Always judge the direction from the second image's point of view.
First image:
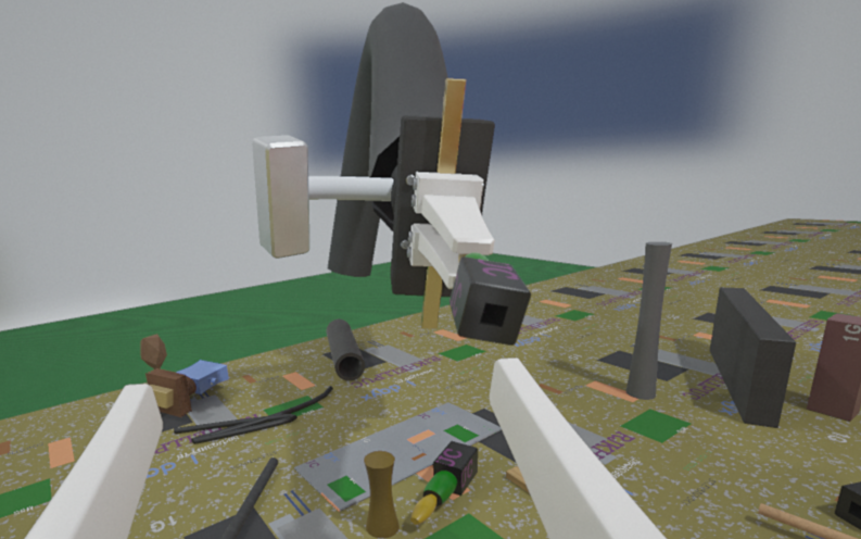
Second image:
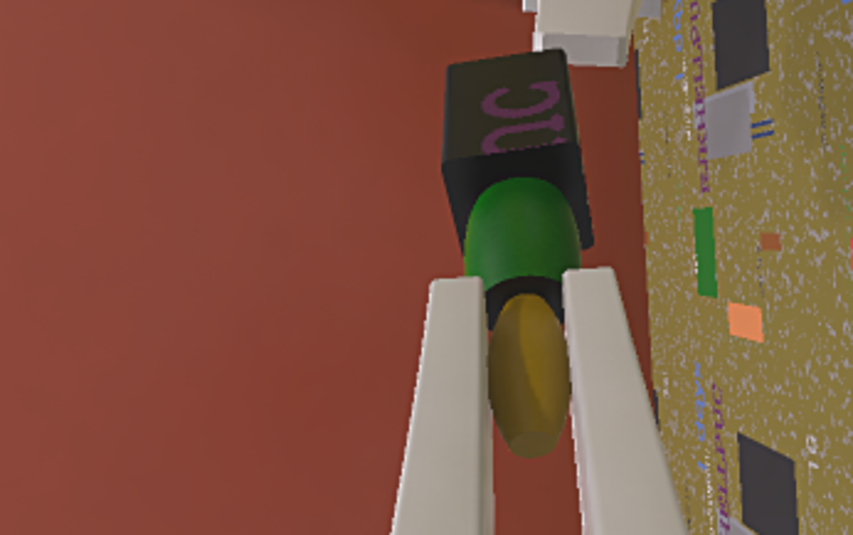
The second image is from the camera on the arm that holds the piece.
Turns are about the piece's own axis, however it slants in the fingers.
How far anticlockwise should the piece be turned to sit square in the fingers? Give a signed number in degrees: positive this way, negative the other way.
-6
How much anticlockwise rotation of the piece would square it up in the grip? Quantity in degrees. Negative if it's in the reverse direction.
-6
